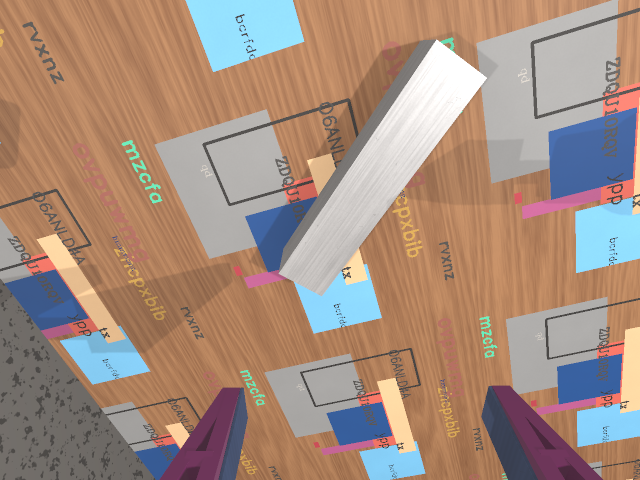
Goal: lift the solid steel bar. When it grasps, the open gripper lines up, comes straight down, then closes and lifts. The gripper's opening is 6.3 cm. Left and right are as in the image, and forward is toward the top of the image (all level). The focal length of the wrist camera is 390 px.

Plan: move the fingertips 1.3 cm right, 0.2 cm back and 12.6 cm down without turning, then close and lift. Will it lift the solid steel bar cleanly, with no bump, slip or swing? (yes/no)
no

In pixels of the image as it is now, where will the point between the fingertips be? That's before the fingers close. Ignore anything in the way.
(366, 219)

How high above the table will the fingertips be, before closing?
1.5 cm
